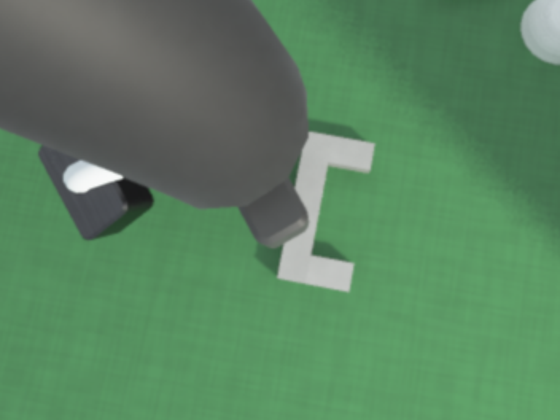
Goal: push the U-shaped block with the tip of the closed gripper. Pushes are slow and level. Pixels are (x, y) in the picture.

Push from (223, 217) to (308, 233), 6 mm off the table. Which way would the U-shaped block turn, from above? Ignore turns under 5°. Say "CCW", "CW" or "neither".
CCW
